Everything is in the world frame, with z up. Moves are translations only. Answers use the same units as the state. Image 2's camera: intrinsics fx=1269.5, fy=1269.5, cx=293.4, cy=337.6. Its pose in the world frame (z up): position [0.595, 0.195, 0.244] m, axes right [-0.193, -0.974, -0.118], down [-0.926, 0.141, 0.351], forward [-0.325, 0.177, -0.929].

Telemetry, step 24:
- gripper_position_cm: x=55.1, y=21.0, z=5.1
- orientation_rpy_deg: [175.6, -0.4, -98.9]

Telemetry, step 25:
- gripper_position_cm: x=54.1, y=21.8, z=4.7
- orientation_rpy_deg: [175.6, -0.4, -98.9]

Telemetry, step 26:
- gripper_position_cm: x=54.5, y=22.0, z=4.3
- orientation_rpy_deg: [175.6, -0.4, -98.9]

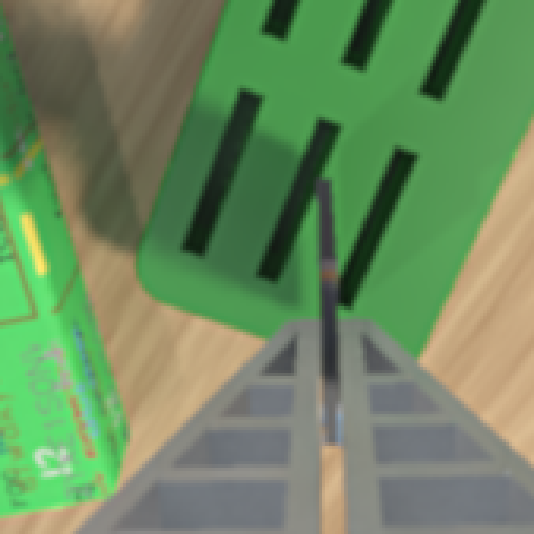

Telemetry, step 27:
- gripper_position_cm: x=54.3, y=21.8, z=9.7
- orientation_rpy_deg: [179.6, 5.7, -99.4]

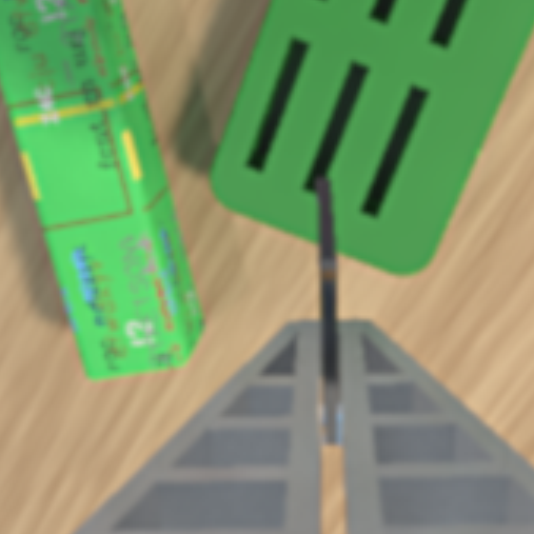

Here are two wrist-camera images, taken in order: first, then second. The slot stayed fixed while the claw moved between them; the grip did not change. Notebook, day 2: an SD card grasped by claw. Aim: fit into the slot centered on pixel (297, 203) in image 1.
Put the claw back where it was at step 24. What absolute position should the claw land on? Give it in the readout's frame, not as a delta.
x=55.1, y=21.0, z=5.1
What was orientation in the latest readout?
[179.6, 5.7, -99.4]
